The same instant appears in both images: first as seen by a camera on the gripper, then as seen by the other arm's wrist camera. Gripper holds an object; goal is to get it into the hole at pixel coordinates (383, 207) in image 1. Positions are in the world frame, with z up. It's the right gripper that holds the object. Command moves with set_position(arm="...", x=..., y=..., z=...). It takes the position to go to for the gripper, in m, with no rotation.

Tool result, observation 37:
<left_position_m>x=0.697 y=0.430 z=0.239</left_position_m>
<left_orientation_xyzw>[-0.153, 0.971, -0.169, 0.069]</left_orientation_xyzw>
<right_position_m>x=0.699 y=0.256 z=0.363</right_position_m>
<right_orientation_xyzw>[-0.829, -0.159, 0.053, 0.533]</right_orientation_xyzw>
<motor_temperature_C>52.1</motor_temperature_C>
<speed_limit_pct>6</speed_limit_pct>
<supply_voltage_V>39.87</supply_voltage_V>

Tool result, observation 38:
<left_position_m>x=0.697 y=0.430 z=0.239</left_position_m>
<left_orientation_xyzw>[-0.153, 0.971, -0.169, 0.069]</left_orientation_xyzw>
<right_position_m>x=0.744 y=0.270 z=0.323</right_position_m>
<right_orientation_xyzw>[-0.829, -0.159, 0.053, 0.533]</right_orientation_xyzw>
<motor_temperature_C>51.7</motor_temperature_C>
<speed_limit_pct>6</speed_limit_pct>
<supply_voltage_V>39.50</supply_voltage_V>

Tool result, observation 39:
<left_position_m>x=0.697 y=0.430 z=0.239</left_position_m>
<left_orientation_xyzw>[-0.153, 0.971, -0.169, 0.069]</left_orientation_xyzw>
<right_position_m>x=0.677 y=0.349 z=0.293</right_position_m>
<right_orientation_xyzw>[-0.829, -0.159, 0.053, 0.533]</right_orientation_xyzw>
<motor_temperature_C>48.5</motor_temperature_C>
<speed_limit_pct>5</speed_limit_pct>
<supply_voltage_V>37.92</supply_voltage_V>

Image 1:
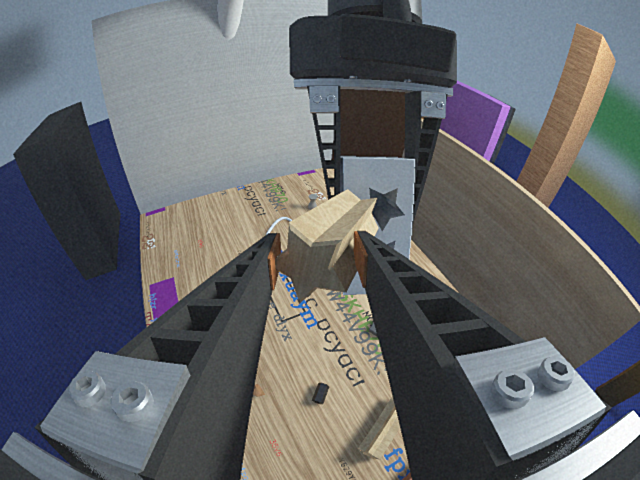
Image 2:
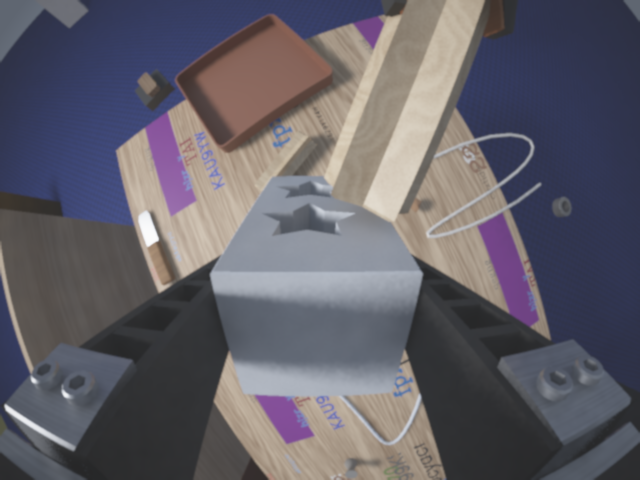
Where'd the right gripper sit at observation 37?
x=0.699 y=0.256 z=0.363
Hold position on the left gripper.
set_position(arm="left", x=0.697, y=0.430, z=0.239)
